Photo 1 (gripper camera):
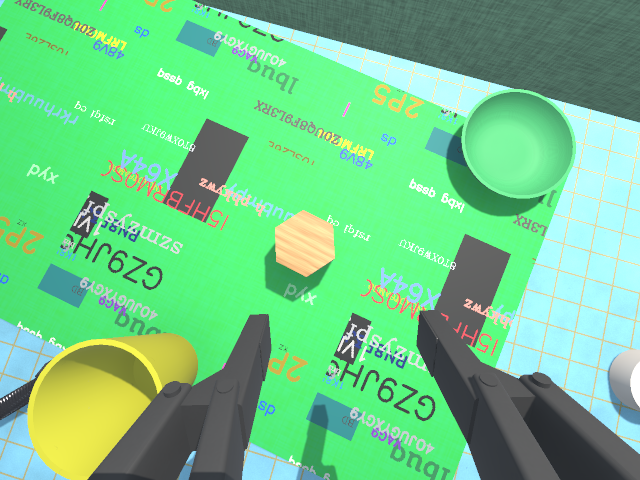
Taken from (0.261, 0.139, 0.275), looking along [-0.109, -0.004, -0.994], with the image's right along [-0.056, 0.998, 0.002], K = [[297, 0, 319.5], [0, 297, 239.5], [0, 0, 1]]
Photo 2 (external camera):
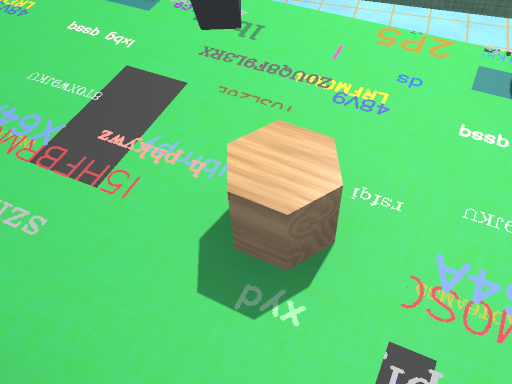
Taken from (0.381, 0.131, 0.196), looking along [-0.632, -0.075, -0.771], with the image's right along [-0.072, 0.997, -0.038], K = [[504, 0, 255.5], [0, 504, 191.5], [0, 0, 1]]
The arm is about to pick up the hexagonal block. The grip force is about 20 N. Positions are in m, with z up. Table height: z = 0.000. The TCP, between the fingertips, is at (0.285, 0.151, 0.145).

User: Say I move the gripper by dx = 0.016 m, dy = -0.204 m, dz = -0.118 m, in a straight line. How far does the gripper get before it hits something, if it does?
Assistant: About 0.179 m

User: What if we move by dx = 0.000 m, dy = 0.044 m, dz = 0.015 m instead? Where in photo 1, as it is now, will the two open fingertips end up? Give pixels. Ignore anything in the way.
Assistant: (381, 346) and (549, 342)

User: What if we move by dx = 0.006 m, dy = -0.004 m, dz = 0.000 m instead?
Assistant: (260, 345) and (408, 342)

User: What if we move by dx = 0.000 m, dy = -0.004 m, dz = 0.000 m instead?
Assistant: (261, 331) and (408, 327)

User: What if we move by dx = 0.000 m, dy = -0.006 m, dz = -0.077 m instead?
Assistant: (279, 308) and (371, 306)
